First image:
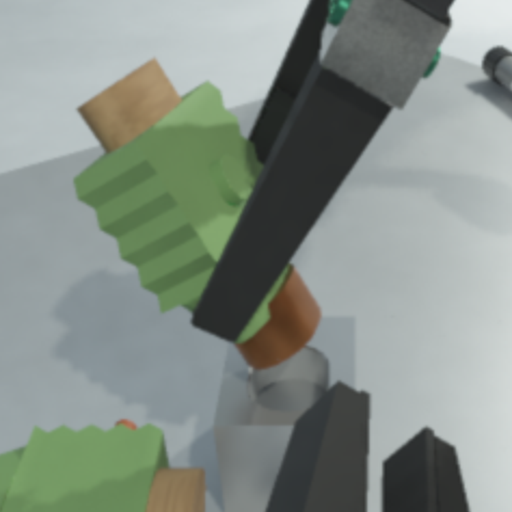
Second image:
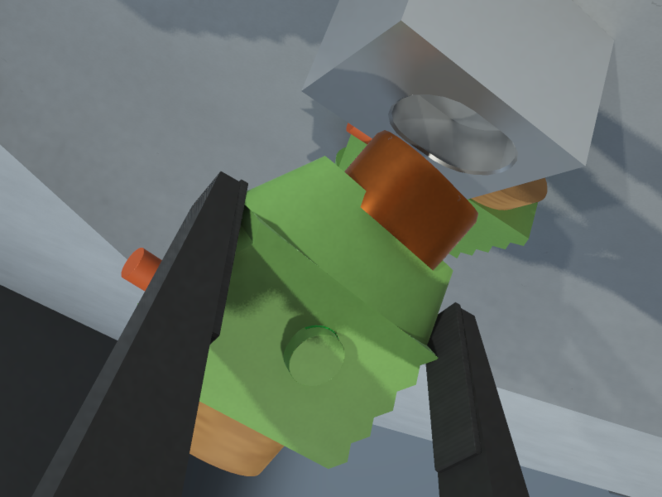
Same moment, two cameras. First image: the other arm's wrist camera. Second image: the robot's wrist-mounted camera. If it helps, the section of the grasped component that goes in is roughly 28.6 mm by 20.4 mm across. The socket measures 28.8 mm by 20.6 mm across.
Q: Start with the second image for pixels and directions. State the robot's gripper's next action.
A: Tilt the grasped component's tail end 23 deg right and 21 deg closer to the camera, pivoting on its tip. Turn it 8 deg counterclockwise, as seen from its tail end. Move the grasped component 2.0 mm right and 1.3 mm farther from the camera. Then slide it straight in.
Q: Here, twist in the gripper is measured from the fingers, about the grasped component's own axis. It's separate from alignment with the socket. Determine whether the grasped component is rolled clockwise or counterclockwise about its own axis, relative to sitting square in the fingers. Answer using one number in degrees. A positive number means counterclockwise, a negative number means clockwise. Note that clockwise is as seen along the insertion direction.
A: -6
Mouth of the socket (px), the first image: (288, 375)
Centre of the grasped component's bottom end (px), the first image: (287, 339)
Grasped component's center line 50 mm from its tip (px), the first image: (177, 173)
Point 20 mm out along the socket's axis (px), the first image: (284, 313)
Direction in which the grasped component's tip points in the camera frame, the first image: [0.49, 0.76, 0.43]
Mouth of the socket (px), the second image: (452, 137)
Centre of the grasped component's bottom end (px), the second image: (431, 173)
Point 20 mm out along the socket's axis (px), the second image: (426, 220)
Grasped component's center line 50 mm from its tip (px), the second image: (273, 355)
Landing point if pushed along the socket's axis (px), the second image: (444, 132)
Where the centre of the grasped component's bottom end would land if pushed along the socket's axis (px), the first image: (289, 370)
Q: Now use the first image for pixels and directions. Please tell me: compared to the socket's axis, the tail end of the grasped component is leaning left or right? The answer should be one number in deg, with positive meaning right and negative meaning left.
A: -28
